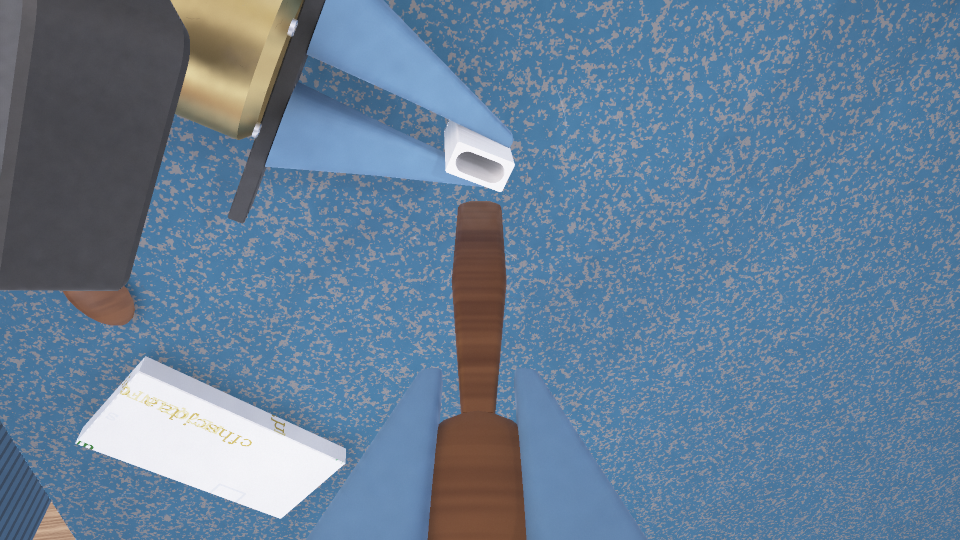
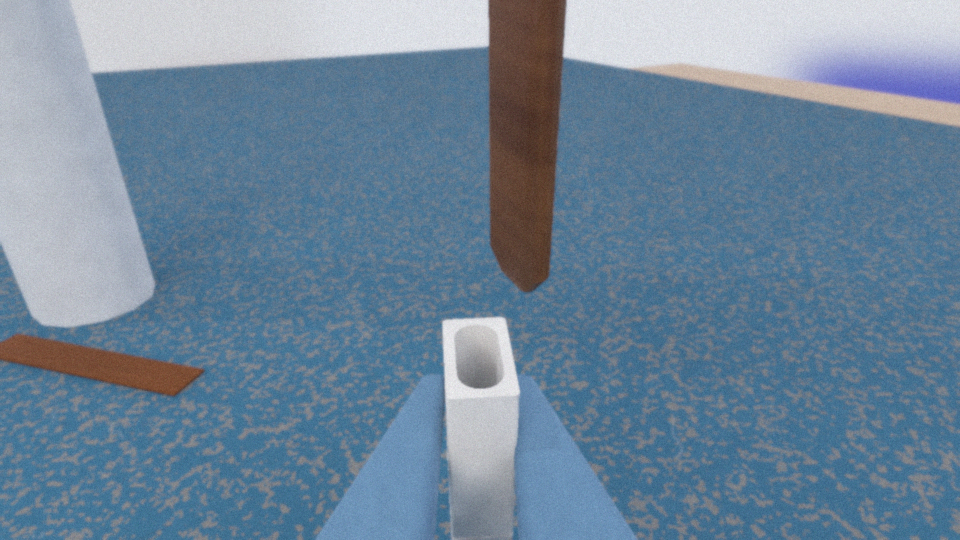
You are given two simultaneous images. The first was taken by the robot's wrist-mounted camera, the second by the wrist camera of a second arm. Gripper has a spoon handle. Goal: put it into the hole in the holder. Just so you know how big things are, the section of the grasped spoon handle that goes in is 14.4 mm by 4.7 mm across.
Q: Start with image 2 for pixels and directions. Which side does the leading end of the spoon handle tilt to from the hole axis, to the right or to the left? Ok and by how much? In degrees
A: Right, 1°
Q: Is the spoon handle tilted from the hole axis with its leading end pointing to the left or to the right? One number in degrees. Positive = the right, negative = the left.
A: 1
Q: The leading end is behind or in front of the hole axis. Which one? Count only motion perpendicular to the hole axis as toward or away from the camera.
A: Behind
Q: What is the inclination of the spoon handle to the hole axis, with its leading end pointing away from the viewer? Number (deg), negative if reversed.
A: 5
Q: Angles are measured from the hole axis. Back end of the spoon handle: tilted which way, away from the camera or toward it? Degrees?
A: Toward the camera, 5°
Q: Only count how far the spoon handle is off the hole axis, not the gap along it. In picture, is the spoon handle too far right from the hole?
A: Yes
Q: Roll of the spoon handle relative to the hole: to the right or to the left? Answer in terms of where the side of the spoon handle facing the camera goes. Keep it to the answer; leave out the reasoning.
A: Right
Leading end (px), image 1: (479, 204)
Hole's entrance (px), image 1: (480, 167)
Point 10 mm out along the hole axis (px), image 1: (482, 179)
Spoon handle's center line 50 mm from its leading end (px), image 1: (479, 281)
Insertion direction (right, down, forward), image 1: [-0.06, -0.55, 0.84]
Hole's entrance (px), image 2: (478, 354)
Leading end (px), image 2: (518, 278)
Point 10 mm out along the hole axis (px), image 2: (478, 308)
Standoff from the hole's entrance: 14.6 mm
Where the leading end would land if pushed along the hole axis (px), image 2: (515, 346)
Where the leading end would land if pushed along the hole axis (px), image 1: (477, 186)
